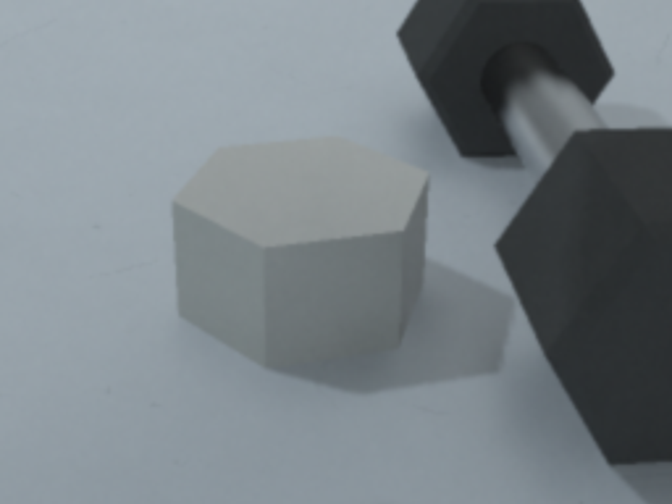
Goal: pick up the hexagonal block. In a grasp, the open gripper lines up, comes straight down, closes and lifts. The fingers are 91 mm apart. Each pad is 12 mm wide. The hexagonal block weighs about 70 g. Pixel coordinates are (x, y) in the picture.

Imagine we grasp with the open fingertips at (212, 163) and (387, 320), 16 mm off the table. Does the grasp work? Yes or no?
Yes
